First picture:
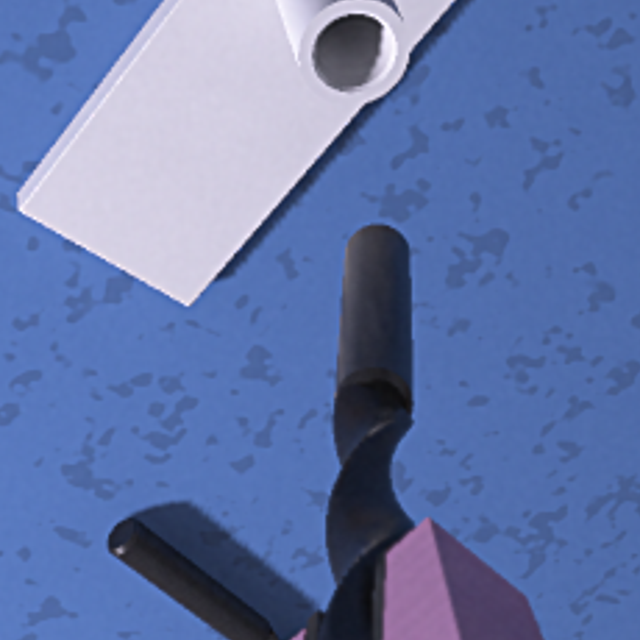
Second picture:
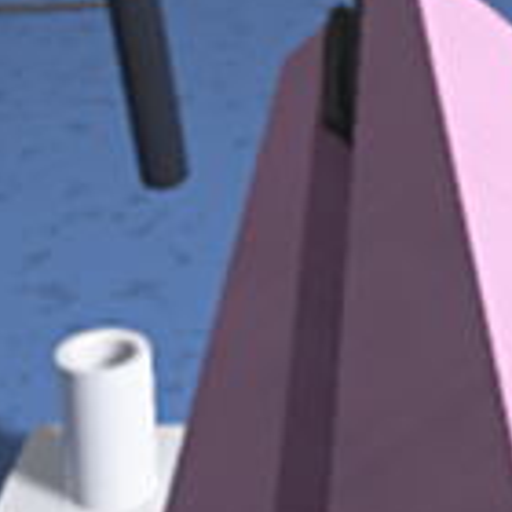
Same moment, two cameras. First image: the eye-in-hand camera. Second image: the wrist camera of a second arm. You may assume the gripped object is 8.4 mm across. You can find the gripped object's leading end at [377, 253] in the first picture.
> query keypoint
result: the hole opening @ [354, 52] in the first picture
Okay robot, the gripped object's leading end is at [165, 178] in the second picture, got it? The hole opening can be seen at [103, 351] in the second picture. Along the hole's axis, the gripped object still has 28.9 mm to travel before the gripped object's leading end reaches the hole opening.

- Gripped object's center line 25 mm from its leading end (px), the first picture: [375, 334]
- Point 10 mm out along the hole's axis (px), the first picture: [369, 90]
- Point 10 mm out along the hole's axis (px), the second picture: [99, 297]
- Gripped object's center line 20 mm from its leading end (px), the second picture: [147, 81]
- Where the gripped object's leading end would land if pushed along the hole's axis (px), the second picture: [172, 335]
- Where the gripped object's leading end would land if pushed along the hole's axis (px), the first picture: [336, 134]
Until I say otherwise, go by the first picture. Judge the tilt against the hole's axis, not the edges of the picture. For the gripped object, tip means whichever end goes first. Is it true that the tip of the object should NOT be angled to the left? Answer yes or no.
no
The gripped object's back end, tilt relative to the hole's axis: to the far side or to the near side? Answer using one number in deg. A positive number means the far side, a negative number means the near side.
-17
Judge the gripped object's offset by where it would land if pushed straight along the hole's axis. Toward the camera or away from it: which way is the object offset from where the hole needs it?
Away
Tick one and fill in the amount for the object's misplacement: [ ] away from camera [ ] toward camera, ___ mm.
Away from camera, 10.5 mm
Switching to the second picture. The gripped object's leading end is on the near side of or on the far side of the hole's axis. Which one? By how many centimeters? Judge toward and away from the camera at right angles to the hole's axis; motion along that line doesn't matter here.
0.34 cm to the far side
